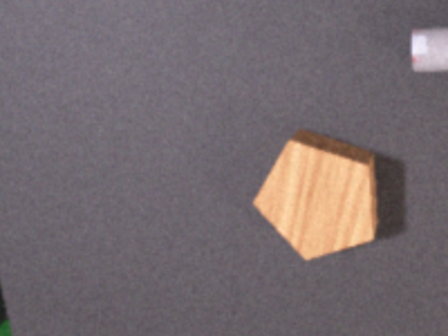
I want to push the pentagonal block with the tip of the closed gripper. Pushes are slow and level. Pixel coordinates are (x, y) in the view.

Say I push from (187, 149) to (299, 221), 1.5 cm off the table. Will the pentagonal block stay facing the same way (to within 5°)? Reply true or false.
false
